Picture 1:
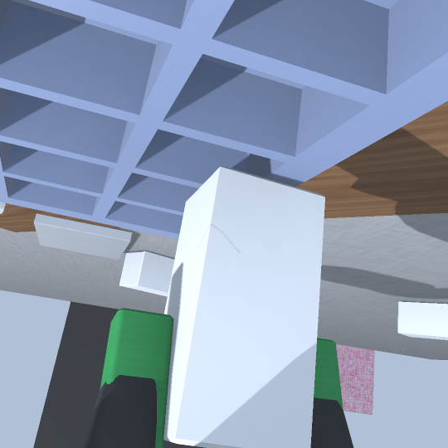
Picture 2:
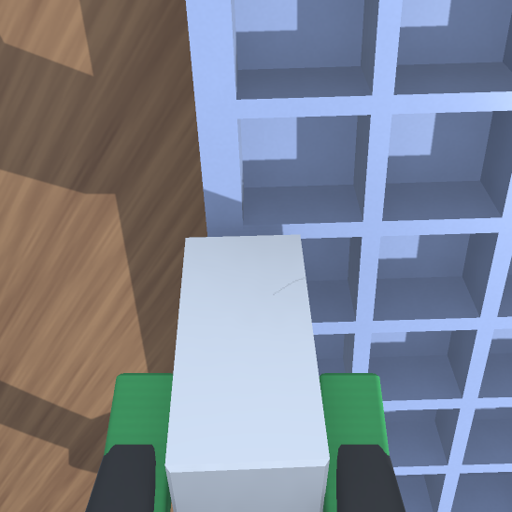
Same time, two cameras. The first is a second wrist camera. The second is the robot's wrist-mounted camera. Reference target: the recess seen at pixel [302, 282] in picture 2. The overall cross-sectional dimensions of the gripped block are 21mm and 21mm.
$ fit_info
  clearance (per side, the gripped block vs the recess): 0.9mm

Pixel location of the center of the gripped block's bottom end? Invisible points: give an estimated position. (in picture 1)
(252,196)
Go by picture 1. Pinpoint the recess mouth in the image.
(205,165)
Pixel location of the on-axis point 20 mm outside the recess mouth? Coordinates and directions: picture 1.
(185,275)
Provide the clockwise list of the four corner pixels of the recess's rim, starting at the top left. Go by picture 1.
(157,129), (286,162), (241,193), (134,167)
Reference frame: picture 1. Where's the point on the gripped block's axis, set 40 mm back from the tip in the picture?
(222,426)
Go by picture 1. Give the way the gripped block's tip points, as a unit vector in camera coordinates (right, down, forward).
[0.13, -0.87, 0.48]
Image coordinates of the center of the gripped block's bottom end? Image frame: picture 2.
(244,273)
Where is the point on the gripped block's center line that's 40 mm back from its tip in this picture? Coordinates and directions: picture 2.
(248,484)
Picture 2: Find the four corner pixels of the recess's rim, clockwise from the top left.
(243,240), (361,236), (355,321), (248,324)
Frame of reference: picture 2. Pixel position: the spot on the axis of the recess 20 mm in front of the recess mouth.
(310,362)
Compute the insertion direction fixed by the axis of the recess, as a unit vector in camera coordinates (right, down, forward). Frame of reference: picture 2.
[-0.02, -0.51, 0.86]
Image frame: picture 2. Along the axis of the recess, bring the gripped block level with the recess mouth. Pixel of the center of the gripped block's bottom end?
(244,265)
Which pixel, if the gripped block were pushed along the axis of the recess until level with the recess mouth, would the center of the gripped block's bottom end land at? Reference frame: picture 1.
(253,186)
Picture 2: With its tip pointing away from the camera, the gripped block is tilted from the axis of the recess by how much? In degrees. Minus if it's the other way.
-5
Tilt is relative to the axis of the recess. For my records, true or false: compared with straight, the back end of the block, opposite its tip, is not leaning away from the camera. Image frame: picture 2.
False
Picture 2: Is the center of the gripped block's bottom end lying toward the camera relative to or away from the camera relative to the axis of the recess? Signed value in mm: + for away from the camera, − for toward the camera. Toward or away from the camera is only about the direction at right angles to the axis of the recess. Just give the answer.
-5
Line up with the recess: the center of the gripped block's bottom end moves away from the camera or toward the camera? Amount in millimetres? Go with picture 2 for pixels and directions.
Away, 5 mm
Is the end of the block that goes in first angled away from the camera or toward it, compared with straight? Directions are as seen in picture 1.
away
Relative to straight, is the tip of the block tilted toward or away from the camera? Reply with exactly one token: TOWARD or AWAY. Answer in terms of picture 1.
AWAY
